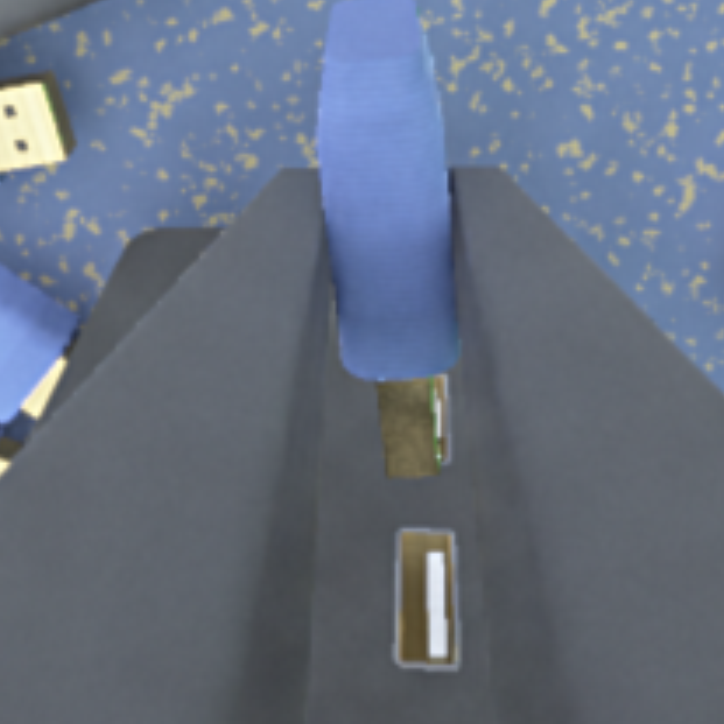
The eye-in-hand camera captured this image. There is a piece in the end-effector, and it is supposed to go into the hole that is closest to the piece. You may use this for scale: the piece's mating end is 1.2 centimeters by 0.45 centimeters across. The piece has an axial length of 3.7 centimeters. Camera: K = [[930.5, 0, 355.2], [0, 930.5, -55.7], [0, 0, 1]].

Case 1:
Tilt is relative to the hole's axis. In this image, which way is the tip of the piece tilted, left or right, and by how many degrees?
Right, 4 degrees
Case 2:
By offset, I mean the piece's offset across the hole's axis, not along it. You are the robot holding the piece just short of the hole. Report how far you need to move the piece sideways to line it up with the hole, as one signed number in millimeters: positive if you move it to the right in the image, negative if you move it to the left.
+1 mm
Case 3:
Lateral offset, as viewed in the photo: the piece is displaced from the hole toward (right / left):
Left
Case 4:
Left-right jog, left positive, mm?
-1 mm
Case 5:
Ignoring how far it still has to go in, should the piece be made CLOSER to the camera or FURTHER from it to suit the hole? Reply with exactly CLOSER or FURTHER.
CLOSER
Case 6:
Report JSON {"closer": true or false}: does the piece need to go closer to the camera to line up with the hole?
{"closer": true}
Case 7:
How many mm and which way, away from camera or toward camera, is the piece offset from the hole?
3 mm away from the camera.
